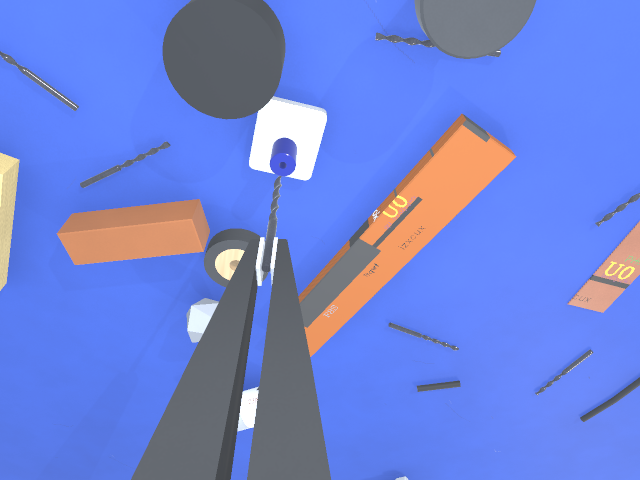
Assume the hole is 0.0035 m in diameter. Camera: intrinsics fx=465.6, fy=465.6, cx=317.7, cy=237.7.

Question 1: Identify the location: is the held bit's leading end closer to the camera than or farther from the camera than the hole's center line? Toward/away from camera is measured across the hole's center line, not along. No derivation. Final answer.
closer

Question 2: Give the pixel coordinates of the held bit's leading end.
[278, 178]

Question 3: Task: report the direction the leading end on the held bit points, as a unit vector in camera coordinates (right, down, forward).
[0.00, -0.60, 0.80]

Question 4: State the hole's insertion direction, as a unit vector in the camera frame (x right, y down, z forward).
[0.00, -0.60, 0.80]

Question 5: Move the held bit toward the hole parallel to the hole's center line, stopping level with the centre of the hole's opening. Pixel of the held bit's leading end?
[283, 146]
